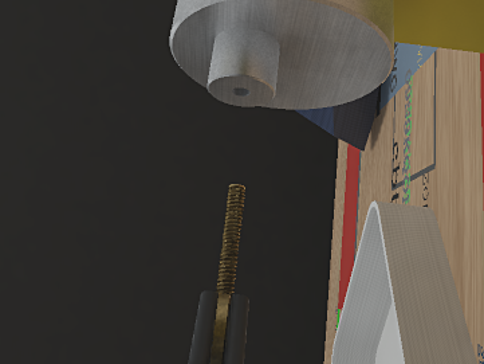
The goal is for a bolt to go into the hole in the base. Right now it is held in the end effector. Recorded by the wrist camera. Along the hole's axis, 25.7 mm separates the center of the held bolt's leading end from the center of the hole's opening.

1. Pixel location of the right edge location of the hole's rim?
(250, 93)

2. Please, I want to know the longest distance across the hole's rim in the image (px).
18 px

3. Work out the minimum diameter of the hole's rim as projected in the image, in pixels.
8 px

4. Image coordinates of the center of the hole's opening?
(240, 92)

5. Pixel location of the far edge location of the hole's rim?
(240, 96)

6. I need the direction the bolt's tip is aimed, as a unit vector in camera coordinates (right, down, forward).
[0.09, -0.84, 0.53]

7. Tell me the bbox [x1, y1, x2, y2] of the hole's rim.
[231, 87, 250, 96]

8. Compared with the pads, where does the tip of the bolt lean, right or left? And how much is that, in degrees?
Left, 1°

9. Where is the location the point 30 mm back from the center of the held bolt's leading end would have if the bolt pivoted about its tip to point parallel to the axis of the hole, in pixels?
(219, 331)

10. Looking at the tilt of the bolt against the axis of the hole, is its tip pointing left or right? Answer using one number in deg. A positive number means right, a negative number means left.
-1

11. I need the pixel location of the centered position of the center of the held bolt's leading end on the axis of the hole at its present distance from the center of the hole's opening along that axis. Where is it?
(227, 190)

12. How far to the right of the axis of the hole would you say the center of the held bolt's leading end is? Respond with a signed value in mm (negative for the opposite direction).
2.1

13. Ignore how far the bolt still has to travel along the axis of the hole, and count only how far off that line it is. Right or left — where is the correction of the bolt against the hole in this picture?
Left

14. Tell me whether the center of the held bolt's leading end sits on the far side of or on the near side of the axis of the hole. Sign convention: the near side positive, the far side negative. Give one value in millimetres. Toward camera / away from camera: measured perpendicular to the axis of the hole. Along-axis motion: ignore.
3.3

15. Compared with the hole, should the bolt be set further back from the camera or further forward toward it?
Further back

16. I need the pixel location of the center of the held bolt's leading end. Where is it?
(237, 186)
